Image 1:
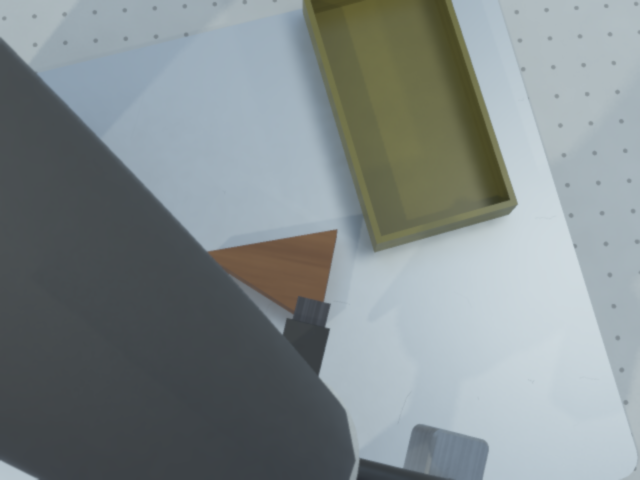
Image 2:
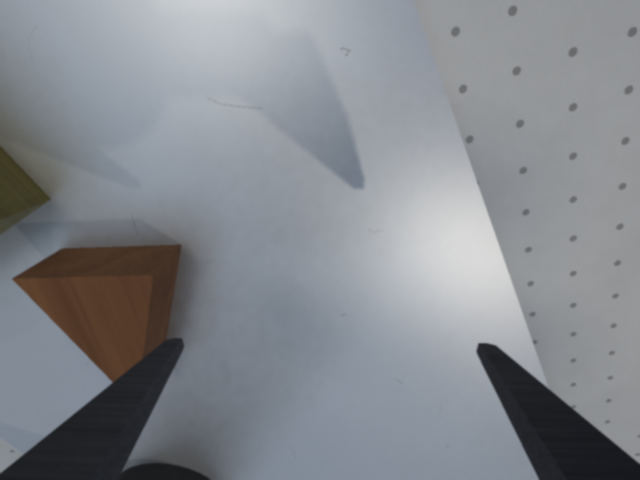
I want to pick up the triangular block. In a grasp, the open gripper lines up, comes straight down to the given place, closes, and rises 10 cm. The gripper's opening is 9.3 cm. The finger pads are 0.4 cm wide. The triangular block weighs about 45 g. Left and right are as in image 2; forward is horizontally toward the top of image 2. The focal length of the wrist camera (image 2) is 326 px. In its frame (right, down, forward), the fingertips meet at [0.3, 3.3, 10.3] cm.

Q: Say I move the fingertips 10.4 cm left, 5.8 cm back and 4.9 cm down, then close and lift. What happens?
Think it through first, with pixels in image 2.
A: Open fingertips: [49, 357] and [220, 360]
Their height above the table: 1.8 cm
Way in: clear.
The fingers overlap it by 1.1 cm from their tips.
Width at the pads: 1.9 cm
Once gripped, the pads press on it about 20° from head-on.
Weight: about 45 g
Center of mass: [121, 307], 3.1 cm horizontally from the middle of where it's gripped
The pads can hold that.
Answer: It's held firmly, and lifts cleanly.

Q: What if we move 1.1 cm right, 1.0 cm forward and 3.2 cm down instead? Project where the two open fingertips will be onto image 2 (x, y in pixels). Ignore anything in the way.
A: [239, 266] and [477, 269]

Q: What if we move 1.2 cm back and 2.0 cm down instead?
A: [209, 329] and [449, 333]

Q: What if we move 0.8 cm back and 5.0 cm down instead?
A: [229, 279] and [428, 281]
